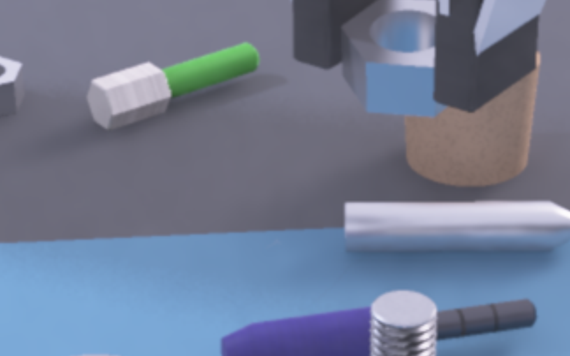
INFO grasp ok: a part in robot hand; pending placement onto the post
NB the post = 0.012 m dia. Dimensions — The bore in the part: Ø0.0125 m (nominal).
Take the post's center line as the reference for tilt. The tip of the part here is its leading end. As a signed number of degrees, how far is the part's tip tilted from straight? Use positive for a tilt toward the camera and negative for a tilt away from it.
-10°
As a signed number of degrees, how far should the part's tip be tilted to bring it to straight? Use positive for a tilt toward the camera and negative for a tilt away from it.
+10°
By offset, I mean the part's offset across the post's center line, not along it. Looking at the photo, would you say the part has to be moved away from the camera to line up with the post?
Yes
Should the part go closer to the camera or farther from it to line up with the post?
Farther
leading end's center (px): [407, 81]
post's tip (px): [403, 307]
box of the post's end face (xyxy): [371, 290, 436, 324]
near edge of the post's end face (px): [403, 324]
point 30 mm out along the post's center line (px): [406, 159]
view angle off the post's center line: 57°
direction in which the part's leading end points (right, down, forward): [0.07, 0.79, 0.61]
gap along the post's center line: 45 mm
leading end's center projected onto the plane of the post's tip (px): [403, 310]
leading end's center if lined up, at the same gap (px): [408, 79]
